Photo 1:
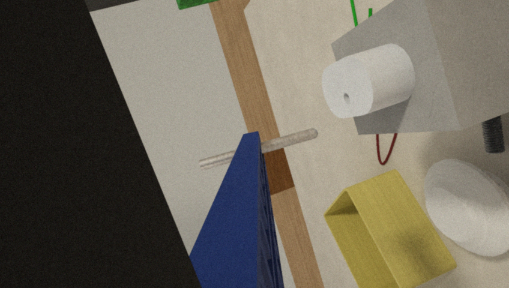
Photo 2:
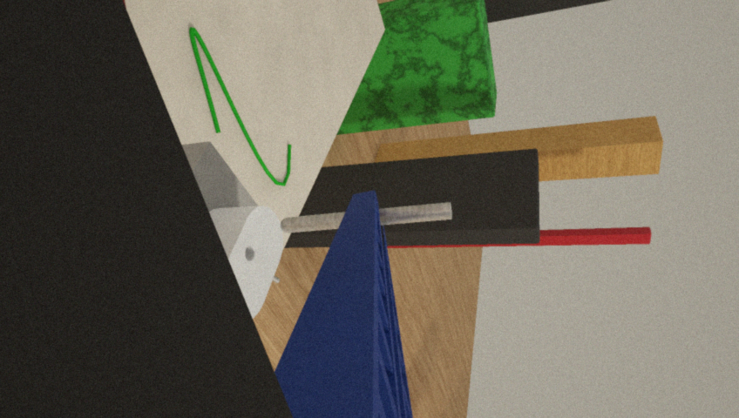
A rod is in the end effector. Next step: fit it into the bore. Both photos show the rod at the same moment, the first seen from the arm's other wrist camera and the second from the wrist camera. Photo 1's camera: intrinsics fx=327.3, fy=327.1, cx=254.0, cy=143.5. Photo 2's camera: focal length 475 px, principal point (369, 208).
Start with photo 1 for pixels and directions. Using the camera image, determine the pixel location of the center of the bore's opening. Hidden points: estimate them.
(346, 98)
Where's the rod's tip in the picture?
(317, 132)
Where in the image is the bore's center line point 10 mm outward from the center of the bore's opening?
(326, 105)
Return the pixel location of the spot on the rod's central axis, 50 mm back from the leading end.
(207, 163)
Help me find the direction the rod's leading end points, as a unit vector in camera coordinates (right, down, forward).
[0.96, -0.27, 0.10]
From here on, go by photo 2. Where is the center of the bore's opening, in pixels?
(250, 253)
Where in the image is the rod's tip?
(281, 225)
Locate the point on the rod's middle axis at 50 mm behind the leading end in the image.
(440, 211)
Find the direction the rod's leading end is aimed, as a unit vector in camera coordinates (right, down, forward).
[-0.96, 0.09, 0.27]
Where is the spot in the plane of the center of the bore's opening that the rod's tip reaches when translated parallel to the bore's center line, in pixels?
(239, 227)
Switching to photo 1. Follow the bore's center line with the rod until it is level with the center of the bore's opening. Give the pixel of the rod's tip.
(349, 121)
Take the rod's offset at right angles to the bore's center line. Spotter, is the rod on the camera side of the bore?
No
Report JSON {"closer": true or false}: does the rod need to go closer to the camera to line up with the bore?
{"closer": true}
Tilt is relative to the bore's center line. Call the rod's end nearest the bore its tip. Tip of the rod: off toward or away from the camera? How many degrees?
Toward, 5°
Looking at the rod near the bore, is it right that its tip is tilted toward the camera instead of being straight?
Yes
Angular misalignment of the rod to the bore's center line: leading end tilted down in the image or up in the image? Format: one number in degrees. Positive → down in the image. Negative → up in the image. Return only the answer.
3
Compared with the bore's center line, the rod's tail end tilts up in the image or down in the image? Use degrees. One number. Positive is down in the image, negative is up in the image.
-3
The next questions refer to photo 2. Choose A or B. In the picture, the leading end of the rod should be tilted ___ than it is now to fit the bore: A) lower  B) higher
B
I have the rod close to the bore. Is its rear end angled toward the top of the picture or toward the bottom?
Top
